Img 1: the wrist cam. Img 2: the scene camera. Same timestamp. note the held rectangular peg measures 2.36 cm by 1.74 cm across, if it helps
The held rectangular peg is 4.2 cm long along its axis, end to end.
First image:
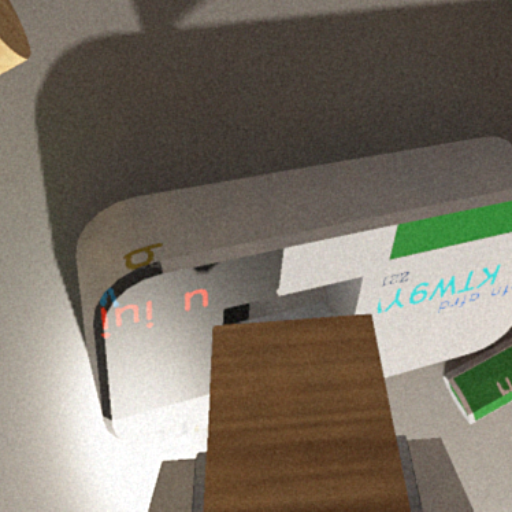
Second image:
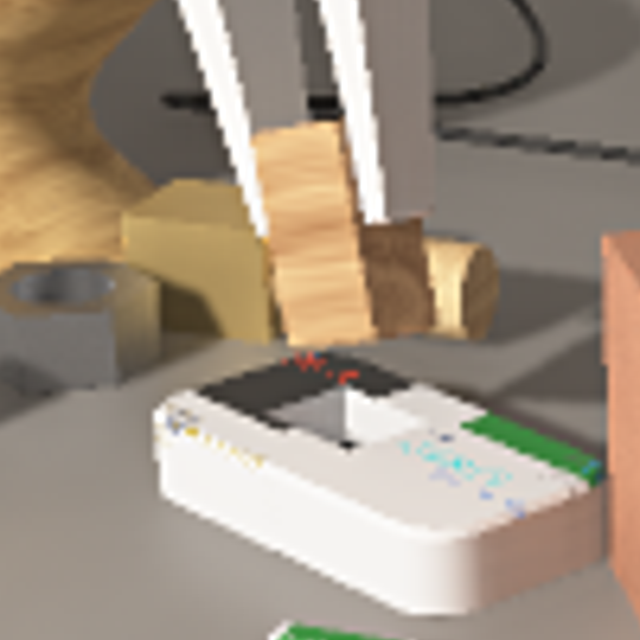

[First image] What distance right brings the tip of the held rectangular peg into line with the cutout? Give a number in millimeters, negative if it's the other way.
1
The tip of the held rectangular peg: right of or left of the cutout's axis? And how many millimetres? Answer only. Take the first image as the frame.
1 mm left
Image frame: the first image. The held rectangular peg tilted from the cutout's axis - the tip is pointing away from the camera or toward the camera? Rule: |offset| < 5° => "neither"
away
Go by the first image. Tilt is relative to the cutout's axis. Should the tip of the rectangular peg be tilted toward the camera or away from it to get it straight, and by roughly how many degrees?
Toward the camera, 13.0°
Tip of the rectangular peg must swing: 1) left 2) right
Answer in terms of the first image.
1
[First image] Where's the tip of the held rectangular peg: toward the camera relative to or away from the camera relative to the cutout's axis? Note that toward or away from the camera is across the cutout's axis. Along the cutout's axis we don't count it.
toward
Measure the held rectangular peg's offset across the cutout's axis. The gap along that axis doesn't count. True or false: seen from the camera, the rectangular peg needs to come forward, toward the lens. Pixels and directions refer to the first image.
False
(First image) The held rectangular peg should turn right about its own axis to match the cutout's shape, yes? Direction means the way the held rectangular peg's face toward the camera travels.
yes
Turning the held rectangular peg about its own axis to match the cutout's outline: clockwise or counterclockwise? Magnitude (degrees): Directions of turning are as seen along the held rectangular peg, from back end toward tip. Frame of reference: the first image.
7.2° clockwise
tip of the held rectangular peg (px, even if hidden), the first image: (295, 355)
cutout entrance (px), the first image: (290, 329)
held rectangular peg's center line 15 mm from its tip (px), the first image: (300, 434)
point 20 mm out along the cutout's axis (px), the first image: (336, 423)
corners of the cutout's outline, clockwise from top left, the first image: (223, 308), (363, 276), (348, 346), (219, 381)
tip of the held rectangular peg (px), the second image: (365, 340)
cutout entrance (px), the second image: (346, 418)
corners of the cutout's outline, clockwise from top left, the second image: (263, 413), (344, 386), (429, 422), (348, 451)
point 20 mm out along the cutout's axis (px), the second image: (340, 321)
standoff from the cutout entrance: 12 mm
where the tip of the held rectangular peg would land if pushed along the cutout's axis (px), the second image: (369, 397)
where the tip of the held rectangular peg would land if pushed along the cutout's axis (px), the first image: (268, 299)
